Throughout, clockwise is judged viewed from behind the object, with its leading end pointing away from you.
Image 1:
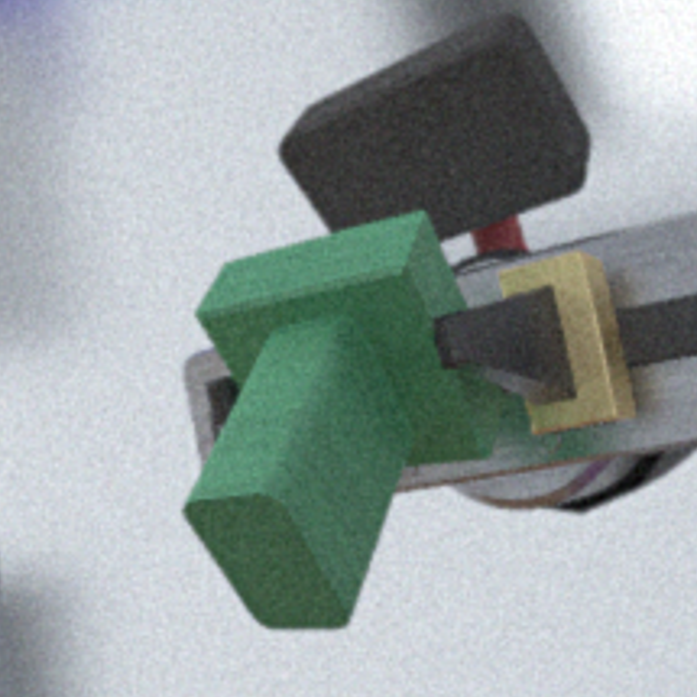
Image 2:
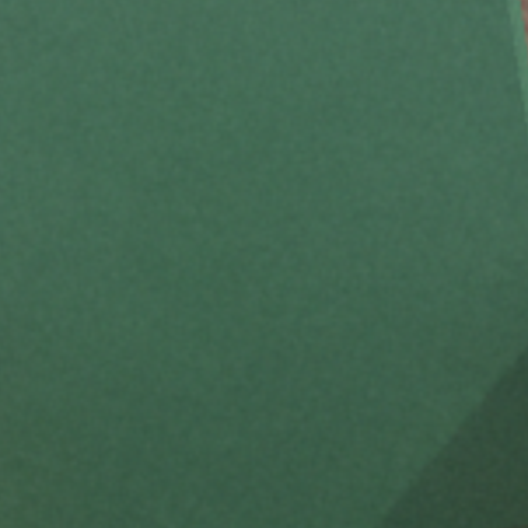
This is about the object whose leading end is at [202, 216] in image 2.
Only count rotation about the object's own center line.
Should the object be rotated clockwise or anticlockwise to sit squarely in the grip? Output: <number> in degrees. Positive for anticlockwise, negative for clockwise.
-5
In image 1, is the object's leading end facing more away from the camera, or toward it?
Toward
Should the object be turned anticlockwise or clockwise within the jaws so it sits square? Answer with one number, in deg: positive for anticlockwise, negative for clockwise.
-5
